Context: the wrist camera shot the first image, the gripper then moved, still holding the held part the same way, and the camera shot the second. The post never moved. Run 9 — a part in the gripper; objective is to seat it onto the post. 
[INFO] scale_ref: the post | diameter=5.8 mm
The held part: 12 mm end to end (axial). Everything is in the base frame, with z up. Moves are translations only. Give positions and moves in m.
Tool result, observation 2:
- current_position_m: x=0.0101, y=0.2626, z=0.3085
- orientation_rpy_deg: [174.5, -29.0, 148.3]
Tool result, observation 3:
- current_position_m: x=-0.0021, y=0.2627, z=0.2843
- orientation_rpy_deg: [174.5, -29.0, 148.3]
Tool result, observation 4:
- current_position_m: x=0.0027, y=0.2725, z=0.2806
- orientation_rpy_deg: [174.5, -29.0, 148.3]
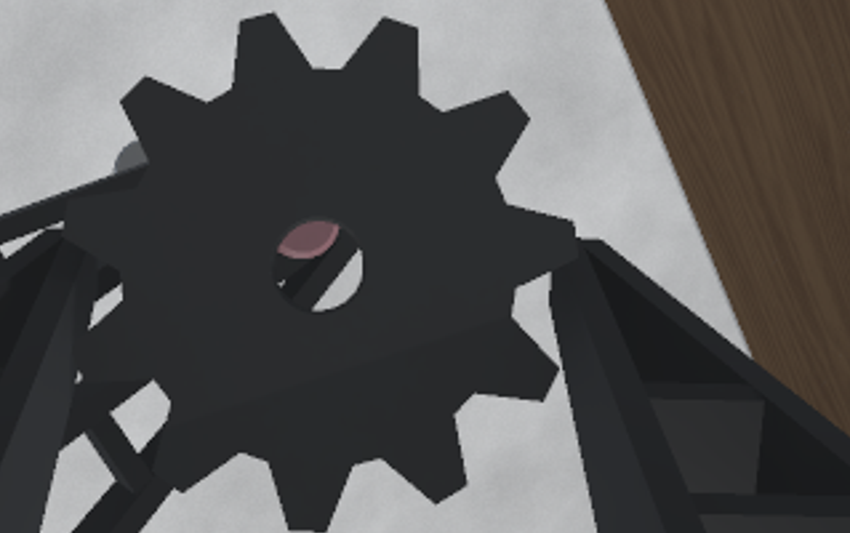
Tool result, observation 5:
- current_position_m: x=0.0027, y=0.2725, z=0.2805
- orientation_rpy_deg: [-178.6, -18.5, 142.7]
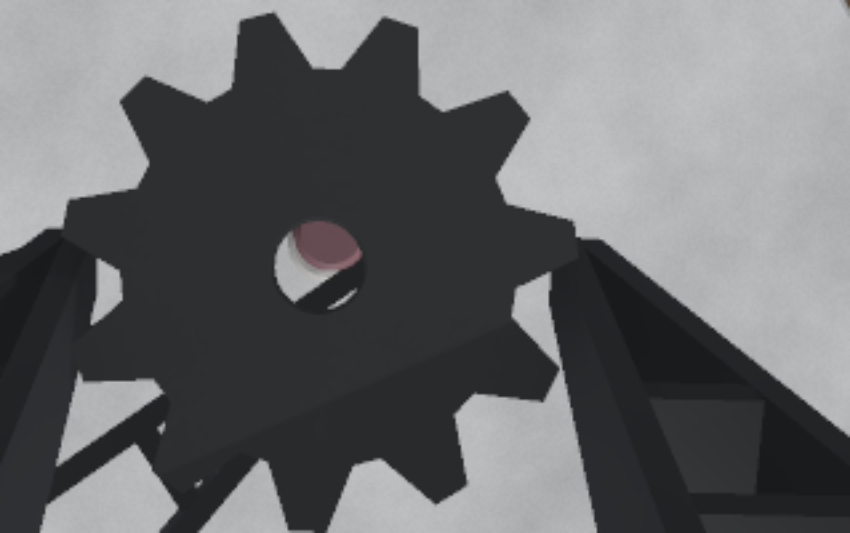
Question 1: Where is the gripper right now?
x=0.0027, y=0.2725, z=0.2805

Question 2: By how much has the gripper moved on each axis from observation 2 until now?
x=-0.0074, y=0.0099, z=-0.0280

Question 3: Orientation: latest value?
[-178.6, -18.5, 142.7]
